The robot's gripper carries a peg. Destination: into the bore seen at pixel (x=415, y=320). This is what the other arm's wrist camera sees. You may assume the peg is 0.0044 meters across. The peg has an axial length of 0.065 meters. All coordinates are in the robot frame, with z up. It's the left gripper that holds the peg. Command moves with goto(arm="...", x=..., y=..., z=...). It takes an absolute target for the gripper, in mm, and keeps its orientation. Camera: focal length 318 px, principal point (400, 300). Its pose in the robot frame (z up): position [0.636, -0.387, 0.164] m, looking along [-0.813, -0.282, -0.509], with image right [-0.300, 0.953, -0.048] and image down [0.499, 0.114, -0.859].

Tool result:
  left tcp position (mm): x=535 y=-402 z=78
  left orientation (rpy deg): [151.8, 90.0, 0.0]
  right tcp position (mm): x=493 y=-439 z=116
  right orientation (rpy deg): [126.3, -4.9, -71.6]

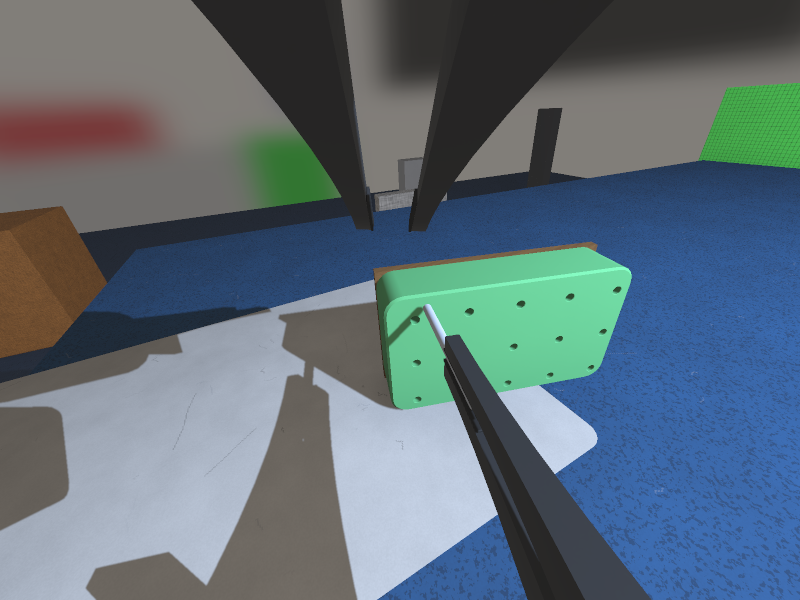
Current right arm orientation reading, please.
[126.3, -4.9, -71.6]
